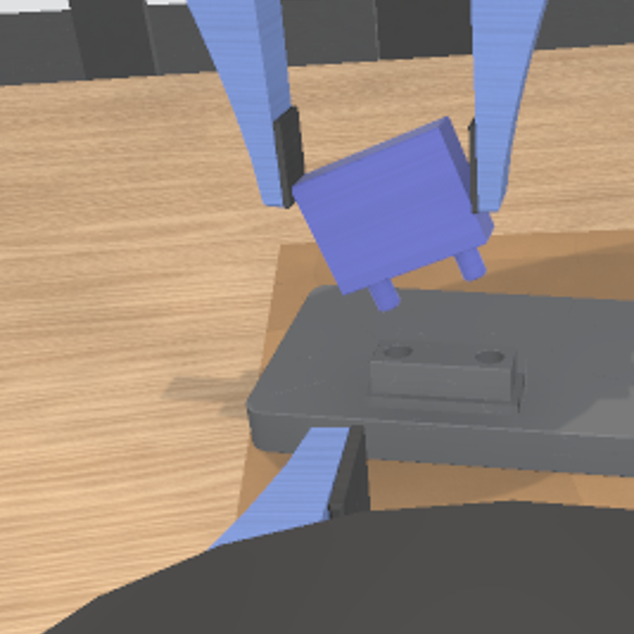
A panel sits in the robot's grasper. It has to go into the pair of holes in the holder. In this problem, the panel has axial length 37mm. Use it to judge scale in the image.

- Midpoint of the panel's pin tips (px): (432, 292)
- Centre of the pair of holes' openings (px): (443, 353)
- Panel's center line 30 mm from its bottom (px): (381, 180)
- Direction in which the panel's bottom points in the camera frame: [0.38, 0.81, 0.45]
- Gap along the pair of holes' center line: 17 mm
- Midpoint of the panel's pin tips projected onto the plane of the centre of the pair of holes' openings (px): (435, 351)
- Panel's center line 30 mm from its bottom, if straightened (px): (427, 176)
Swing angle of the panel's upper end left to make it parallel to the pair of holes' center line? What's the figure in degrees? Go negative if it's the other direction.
-21
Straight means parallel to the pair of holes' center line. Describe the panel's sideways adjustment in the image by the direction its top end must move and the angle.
Right, 21°
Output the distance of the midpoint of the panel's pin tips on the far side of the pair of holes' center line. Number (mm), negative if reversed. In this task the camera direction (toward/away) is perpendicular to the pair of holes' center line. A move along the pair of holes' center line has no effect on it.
1
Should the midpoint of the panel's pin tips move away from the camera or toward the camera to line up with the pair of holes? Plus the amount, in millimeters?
Toward, 1 mm
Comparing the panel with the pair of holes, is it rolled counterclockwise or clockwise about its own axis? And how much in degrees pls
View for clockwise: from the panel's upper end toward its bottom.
0 degrees
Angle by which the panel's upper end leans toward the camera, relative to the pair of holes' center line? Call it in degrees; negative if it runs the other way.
-11
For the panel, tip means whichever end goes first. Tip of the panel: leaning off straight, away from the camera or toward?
Toward
